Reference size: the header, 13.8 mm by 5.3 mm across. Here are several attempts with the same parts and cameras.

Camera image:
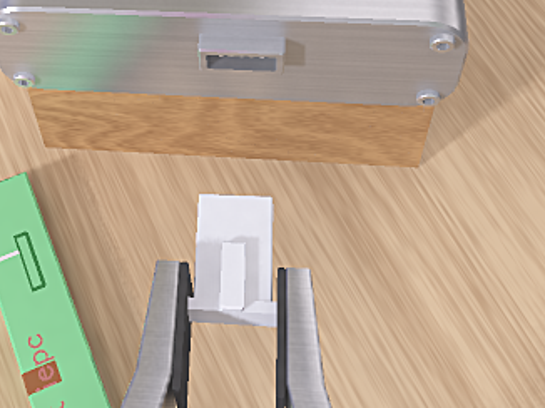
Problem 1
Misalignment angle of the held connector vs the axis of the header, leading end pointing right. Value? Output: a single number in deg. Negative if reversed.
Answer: 0
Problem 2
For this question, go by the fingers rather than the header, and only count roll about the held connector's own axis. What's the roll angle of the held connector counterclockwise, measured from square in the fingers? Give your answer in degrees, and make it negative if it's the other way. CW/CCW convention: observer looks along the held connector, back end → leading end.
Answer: 0
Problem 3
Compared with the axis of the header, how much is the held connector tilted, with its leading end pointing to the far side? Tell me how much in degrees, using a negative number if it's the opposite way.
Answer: 5
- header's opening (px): (241, 63)
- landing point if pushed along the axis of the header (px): (241, 59)

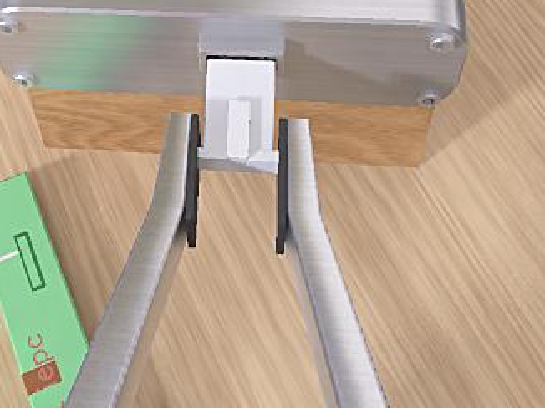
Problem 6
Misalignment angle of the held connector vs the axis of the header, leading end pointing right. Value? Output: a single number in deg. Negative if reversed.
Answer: 0
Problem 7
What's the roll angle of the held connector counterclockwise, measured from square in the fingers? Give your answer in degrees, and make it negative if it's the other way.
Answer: 0
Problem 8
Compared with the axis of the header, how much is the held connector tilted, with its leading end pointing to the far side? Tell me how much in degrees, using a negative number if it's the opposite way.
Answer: 0
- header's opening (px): (241, 63)
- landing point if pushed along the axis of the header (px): (241, 63)

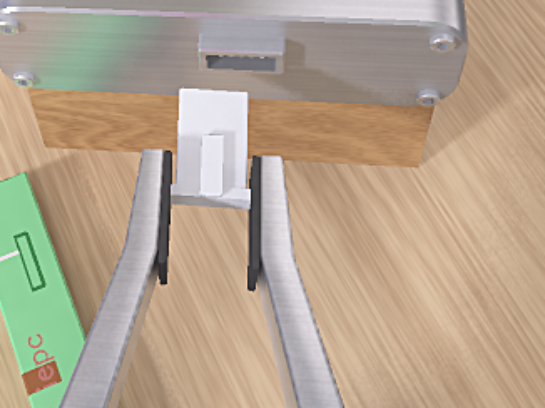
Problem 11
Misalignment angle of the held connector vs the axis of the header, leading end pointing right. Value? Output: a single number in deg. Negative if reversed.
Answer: -1
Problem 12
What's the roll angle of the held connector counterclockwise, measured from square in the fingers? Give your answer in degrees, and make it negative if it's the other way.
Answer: -1
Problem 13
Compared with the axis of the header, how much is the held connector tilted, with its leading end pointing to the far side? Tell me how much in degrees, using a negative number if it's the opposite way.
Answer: -4
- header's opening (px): (241, 63)
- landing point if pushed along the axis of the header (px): (215, 63)

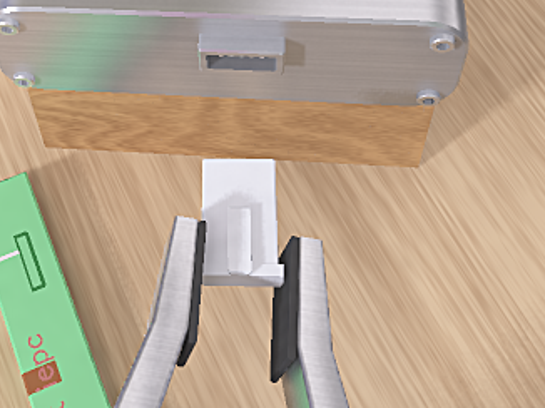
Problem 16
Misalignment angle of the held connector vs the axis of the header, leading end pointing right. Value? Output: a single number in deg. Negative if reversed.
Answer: -2
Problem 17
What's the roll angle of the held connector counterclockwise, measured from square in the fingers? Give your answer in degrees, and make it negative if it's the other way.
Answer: 12
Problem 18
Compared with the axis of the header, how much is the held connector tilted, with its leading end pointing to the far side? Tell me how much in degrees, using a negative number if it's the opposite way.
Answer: 0
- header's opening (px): (241, 63)
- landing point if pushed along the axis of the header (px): (242, 56)

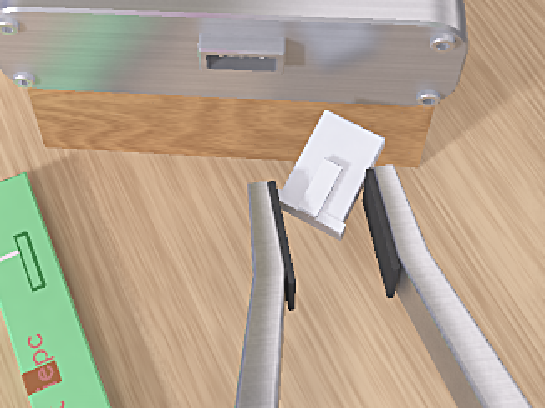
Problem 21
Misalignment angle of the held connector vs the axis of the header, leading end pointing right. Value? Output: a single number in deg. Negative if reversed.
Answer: 27
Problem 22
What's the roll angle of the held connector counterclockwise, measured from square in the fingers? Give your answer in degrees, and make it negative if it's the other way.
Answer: 3
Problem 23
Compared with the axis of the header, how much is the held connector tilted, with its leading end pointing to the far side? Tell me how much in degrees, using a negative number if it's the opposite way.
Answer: -6
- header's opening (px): (241, 63)
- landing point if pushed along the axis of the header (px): (354, 108)

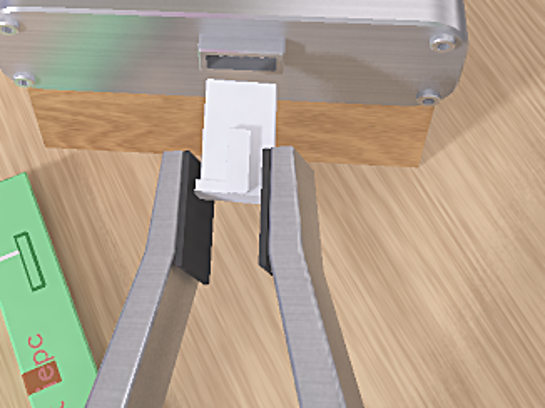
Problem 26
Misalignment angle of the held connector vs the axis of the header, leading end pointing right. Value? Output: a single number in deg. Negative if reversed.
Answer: 1
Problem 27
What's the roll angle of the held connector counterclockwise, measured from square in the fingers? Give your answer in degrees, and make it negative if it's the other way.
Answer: -21
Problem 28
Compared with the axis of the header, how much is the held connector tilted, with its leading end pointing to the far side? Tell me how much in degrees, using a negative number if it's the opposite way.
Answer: -8
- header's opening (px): (241, 63)
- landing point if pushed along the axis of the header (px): (242, 48)

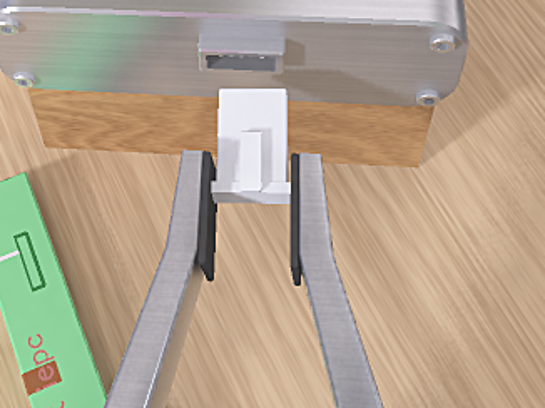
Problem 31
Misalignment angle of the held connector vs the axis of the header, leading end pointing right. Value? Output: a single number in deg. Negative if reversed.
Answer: -1
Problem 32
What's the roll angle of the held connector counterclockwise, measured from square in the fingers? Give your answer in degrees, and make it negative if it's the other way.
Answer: 0
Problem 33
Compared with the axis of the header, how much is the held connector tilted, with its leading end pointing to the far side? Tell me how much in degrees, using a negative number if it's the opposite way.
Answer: -2
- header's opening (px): (241, 63)
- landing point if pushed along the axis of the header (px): (253, 72)

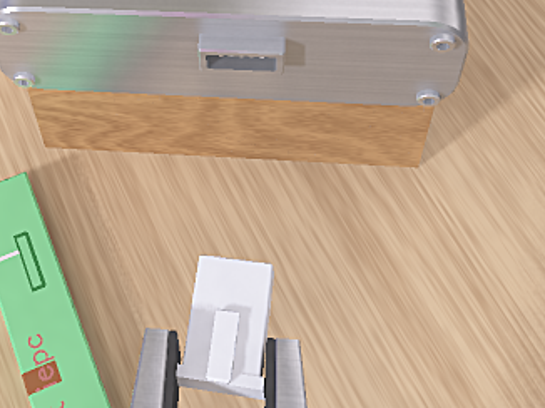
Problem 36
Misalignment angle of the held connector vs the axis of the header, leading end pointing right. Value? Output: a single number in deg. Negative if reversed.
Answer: 6
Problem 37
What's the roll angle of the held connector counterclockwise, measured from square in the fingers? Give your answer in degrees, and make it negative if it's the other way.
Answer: 4
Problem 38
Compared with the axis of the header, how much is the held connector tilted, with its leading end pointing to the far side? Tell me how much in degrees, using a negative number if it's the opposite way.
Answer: 1
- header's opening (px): (241, 63)
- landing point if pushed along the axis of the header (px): (243, 74)
